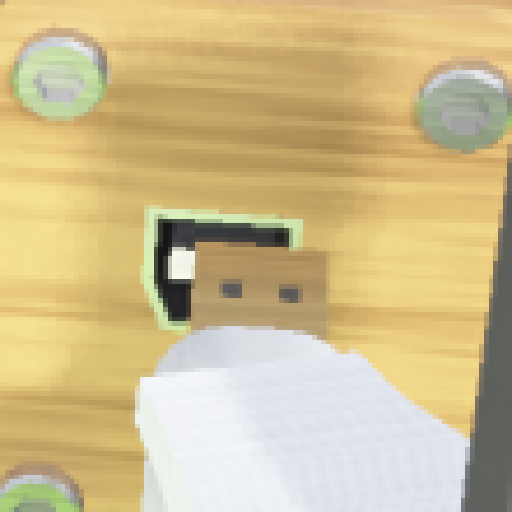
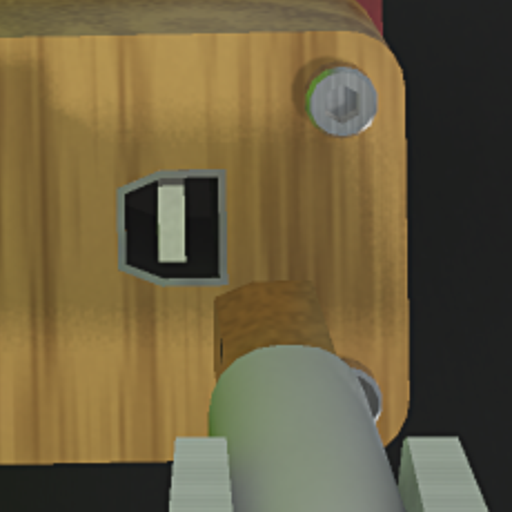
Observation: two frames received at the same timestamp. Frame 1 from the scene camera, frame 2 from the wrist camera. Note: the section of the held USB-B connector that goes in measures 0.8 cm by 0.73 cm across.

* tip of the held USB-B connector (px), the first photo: (257, 295)
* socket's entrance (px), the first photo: (219, 274)
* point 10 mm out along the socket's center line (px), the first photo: (209, 359)
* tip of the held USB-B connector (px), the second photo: (262, 331)
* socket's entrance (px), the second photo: (172, 228)
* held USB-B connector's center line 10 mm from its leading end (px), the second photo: (281, 410)
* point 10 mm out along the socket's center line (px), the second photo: (177, 284)
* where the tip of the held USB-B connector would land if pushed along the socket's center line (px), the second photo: (247, 257)
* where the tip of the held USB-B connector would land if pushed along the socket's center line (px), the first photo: (268, 193)

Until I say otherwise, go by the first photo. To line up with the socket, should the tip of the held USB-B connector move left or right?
left

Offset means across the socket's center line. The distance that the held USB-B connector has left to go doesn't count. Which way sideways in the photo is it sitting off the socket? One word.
right

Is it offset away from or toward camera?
Toward

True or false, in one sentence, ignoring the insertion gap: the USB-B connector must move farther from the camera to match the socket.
True, it must move farther from the camera.

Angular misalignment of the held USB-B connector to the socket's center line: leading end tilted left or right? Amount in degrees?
2 deg left
